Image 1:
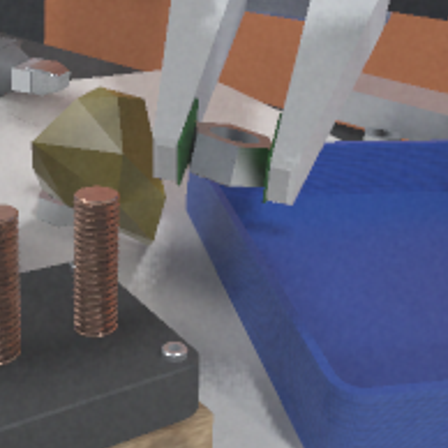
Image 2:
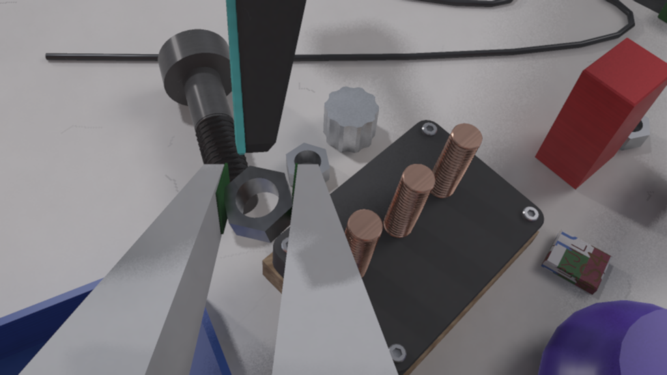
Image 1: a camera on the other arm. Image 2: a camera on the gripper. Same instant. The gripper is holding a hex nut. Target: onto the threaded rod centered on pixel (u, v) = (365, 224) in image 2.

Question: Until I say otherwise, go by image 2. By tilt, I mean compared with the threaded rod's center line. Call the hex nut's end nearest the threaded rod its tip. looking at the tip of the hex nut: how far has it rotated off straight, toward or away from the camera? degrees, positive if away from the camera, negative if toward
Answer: +6°
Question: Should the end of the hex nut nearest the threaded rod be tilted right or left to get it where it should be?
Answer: left
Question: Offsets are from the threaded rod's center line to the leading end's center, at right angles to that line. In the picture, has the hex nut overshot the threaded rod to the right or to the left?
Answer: It has overshot to the left.
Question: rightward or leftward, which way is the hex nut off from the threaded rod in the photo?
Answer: leftward
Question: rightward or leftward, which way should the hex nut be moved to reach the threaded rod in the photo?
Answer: rightward
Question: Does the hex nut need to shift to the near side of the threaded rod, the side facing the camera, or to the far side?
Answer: far
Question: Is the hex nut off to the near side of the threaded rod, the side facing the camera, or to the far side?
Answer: near
